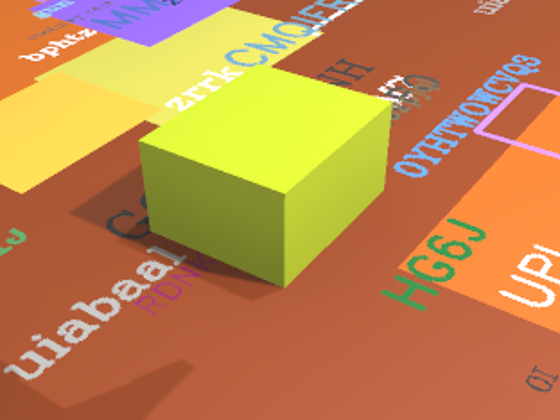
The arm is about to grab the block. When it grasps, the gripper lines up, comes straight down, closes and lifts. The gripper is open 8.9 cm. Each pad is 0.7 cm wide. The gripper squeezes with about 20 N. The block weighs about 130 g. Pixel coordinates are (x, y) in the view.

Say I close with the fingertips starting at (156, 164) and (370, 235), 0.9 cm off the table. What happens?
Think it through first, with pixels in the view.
Way in: clear.
The fingers overlap it by 2.8 cm from their tips.
Width at the pads: 5.7 cm
Once gripped, the pads press on it head-on.
Weight: about 130 g
Center of mass: (270, 166), 0.8 cm horizontally from the middle of where it's gripped
The pads can hold that.
Answer: It's held firmly, and lifts cleanly.
